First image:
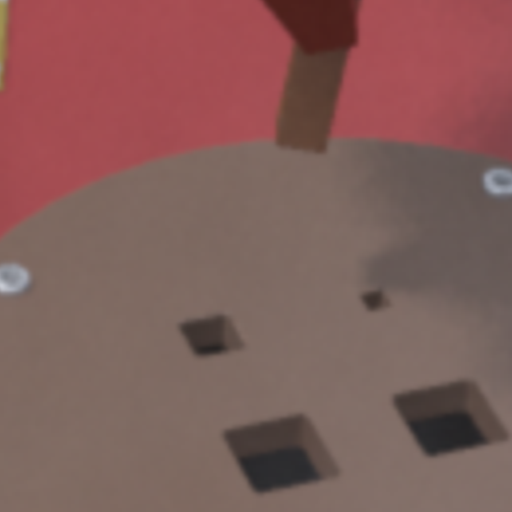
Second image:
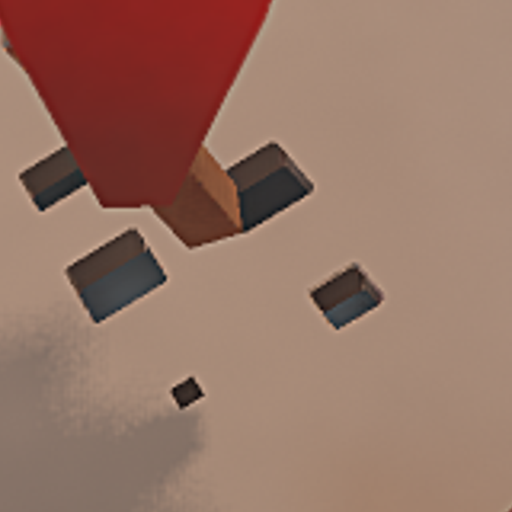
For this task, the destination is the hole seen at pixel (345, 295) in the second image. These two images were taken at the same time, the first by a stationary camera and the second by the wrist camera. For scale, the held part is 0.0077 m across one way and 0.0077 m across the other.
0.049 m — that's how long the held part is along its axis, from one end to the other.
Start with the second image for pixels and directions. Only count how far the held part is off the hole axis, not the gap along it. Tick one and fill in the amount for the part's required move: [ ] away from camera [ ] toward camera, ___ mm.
Away from camera, 5.4 mm
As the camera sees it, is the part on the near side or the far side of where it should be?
the near side
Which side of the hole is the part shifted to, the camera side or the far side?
The camera side, 5.4 mm.
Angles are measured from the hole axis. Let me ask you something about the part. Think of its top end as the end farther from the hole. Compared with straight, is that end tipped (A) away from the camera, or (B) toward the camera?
B
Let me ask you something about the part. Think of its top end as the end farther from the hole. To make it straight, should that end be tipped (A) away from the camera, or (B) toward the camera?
A
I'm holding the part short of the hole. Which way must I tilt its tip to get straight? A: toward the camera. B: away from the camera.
A
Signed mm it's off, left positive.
12.0 mm
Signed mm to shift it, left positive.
-12.0 mm
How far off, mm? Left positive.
12.0 mm
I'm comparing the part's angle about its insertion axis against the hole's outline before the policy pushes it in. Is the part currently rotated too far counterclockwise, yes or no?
No.
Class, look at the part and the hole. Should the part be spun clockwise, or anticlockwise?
anticlockwise
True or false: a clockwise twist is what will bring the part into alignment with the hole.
False
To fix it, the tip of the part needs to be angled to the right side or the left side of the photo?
It needs to be angled to the left side.
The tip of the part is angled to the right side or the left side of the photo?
It is angled to the right side.
